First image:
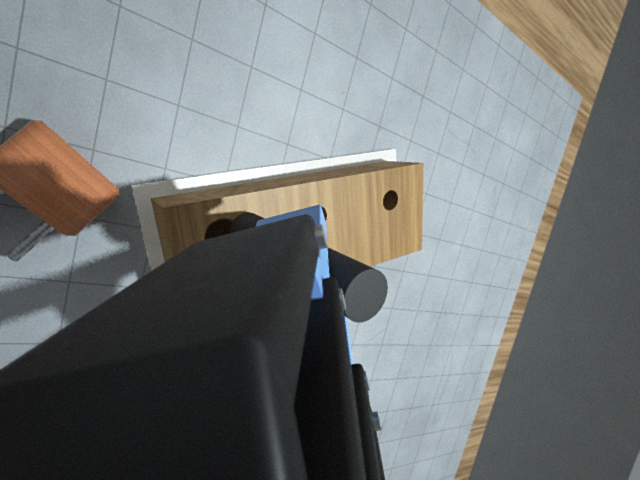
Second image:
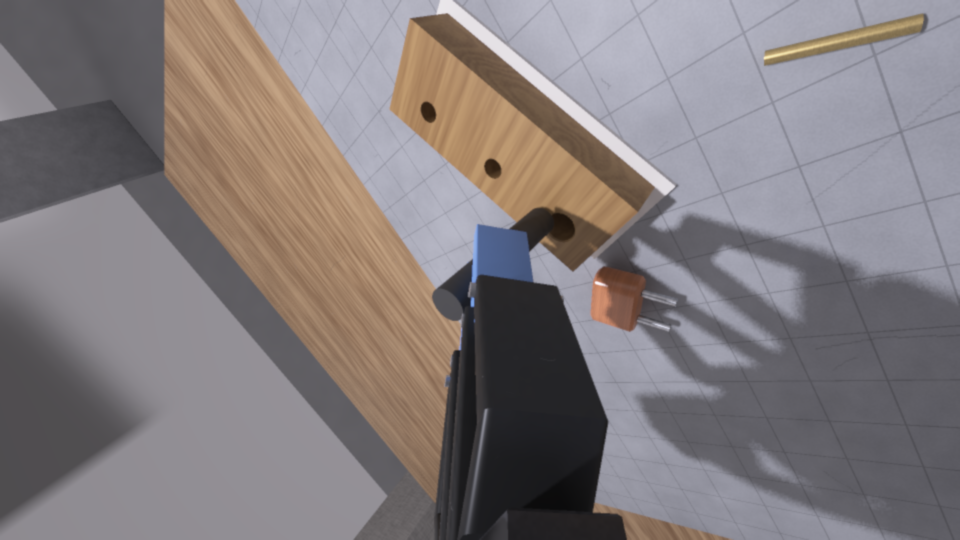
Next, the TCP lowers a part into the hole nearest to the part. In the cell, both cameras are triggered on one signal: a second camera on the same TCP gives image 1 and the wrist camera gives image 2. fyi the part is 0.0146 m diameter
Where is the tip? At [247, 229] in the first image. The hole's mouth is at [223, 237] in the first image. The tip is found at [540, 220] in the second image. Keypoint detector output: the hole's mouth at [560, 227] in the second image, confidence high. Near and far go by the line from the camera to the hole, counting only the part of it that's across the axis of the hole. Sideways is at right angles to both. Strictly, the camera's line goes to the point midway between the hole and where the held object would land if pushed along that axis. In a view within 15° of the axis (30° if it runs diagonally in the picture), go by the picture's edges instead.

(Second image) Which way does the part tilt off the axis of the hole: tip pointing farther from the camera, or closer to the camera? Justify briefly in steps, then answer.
If it were straight, the part would be seen about 39° from end-on
It's seen about 37° from end-on
Its back end leans 39 - 37 = 2° closer to the camera, so its tip points farther from the camera
Answer: Farther
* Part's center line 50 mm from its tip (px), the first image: [311, 265]
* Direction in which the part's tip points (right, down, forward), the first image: [-0.54, -0.27, 0.80]
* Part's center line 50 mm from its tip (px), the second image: [486, 269]
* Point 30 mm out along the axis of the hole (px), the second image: [531, 257]
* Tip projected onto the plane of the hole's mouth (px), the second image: [543, 218]
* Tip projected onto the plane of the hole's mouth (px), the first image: [244, 227]
